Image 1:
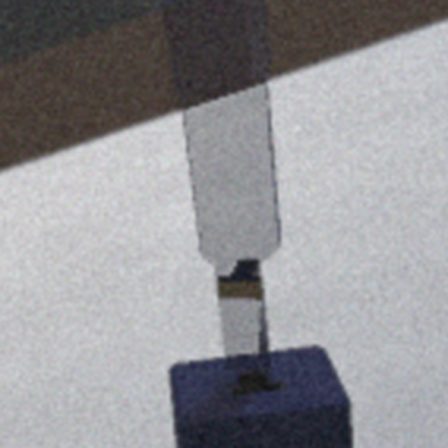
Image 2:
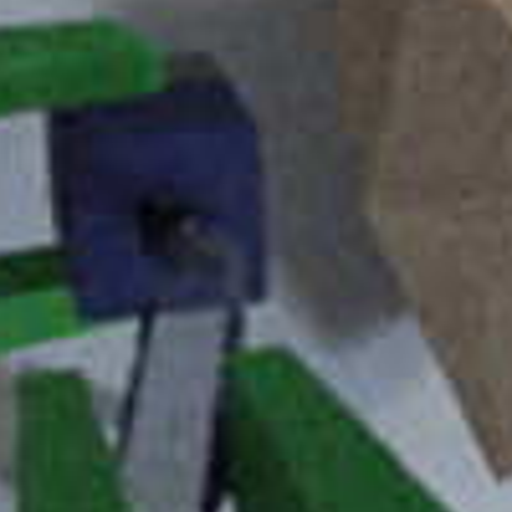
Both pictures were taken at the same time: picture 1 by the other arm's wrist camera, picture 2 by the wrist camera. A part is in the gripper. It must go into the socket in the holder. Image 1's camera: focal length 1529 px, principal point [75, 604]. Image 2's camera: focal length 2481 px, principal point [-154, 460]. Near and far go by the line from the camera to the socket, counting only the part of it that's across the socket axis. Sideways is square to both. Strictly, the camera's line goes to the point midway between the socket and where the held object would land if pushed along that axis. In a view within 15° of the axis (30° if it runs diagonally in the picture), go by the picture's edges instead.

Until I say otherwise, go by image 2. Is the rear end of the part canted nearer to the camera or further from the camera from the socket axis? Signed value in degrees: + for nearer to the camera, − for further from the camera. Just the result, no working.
6
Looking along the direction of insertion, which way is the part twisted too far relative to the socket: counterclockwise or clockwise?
clockwise
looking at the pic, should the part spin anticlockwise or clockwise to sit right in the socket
anticlockwise
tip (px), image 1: [253, 360]
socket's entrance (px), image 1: [255, 382]
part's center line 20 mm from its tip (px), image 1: [232, 167]
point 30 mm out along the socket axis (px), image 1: [233, 54]
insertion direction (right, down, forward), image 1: [0.12, 0.85, 0.51]
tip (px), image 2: [205, 226]
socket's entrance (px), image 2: [168, 224]
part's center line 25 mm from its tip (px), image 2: [190, 323]
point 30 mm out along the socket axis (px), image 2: [226, 357]
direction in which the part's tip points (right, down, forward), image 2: [0.17, -0.36, 0.92]
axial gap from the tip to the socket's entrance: 1.1 mm
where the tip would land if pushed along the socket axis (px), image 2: [203, 222]
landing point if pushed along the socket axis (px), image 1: [253, 370]
